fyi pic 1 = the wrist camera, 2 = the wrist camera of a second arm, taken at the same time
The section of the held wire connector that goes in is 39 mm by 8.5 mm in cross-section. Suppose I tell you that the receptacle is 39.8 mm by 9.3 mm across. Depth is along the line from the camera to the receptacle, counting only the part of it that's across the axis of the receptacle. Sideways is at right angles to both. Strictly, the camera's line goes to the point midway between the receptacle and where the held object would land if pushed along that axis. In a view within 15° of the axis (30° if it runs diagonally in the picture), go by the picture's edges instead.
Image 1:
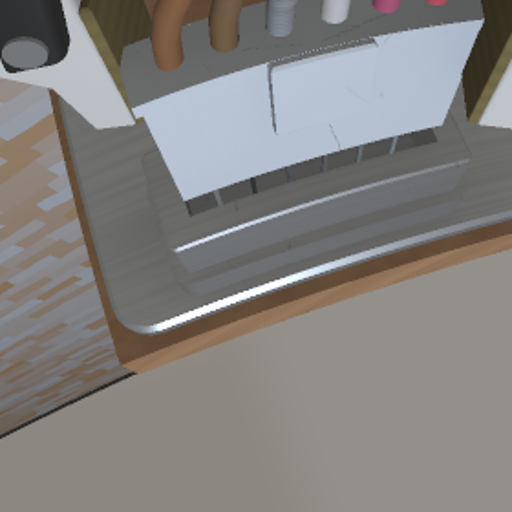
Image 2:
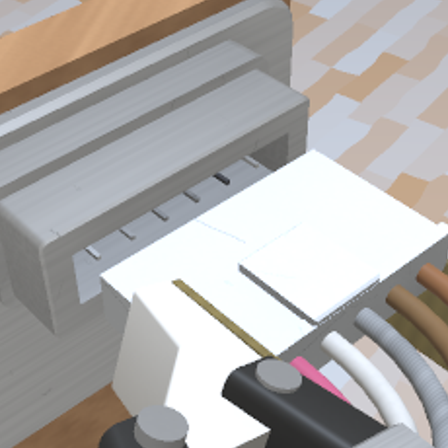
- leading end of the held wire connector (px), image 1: (306, 134)
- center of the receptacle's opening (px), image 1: (306, 149)
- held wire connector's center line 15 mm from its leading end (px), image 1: (306, 73)
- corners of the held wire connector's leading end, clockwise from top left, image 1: (168, 154), (418, 82), (441, 126), (184, 202)
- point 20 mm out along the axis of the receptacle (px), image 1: (306, 72)
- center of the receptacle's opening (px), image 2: (189, 214)
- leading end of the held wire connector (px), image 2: (212, 229)
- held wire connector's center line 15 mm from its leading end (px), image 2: (288, 286)
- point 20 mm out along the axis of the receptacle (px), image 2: (288, 287)
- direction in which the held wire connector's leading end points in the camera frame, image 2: [-0.64, -0.52, 0.57]
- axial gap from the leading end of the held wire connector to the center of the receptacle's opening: 4.9 mm
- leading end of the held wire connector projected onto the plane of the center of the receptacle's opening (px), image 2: (189, 212)
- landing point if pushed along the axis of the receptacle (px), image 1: (306, 151)
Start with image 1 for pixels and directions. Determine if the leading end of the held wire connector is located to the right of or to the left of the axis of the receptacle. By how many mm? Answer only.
0.0 mm
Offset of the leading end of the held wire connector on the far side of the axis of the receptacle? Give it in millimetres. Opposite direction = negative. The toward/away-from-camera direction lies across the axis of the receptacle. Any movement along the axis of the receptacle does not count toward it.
-0.3
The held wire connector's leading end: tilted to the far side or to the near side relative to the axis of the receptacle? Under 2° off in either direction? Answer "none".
none
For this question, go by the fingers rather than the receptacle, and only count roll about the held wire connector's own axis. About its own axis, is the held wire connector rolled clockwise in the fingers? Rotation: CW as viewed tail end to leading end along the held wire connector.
no
